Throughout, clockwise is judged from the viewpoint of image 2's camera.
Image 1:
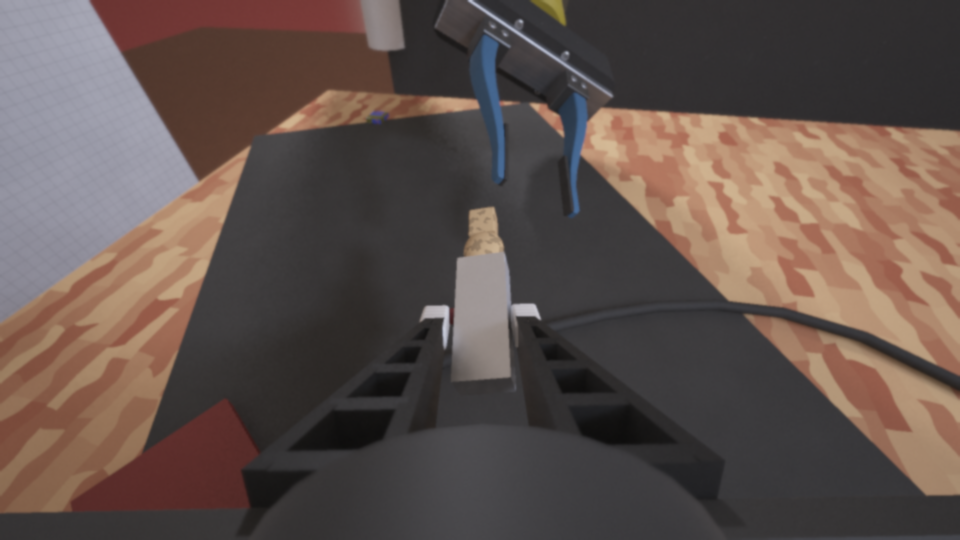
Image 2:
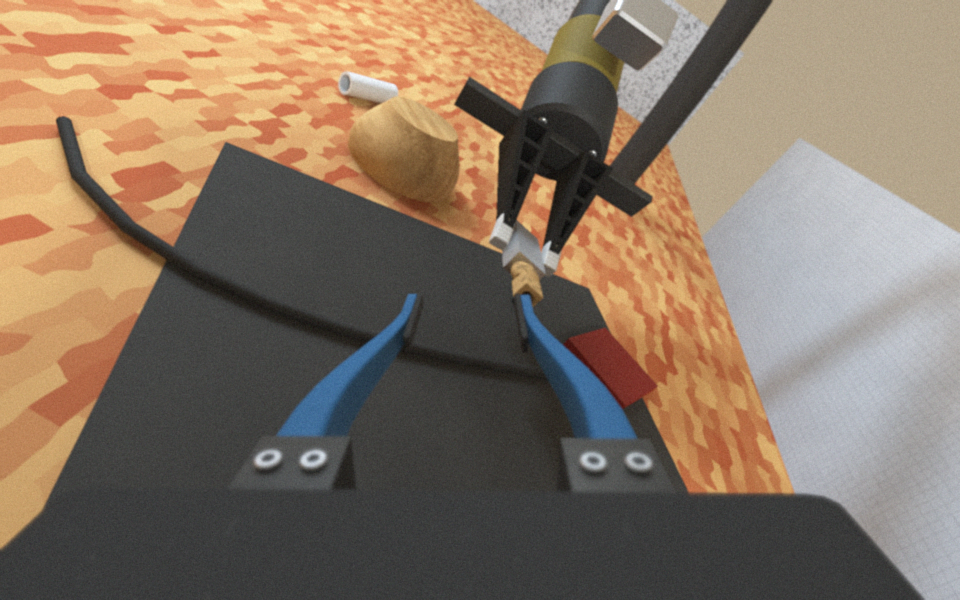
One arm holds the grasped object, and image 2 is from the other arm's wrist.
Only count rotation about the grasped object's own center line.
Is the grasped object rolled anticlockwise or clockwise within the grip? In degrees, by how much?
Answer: clockwise, 11 degrees
